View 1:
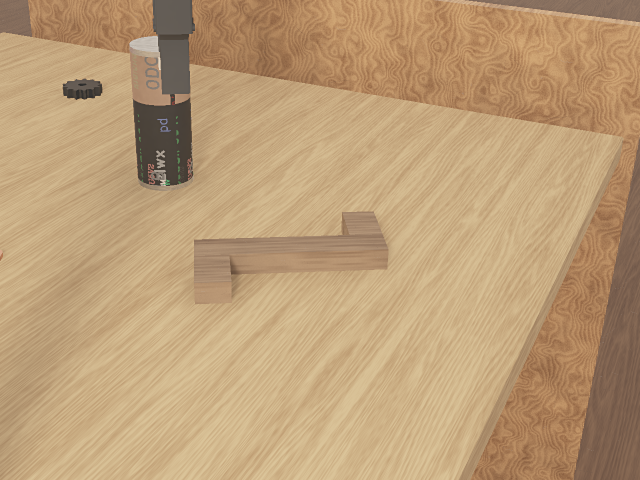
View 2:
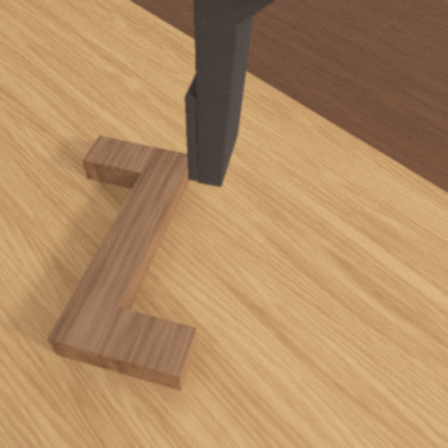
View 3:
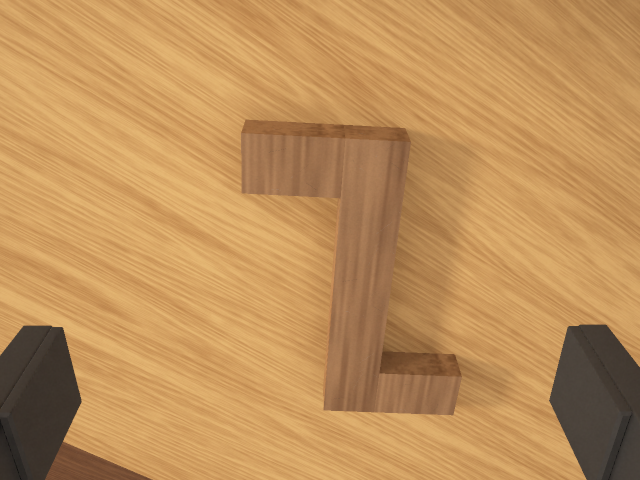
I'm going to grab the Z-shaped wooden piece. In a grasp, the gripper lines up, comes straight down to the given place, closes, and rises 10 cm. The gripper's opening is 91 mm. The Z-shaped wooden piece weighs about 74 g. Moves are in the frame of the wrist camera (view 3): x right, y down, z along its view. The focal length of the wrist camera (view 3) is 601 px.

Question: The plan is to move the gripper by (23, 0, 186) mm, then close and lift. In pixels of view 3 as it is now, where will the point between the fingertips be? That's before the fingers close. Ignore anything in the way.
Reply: (363, 285)

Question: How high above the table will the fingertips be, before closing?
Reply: 10 mm

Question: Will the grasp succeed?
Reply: Yes

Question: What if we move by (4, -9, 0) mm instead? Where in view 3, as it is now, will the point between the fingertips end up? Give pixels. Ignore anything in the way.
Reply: (338, 316)

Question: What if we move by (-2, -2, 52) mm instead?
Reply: (311, 318)

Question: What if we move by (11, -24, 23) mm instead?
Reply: (366, 236)

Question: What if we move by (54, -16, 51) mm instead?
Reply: (514, 266)

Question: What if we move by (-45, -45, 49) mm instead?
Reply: (149, 158)

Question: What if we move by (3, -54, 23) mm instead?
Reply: (328, 103)

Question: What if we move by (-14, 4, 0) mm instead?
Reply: (243, 386)
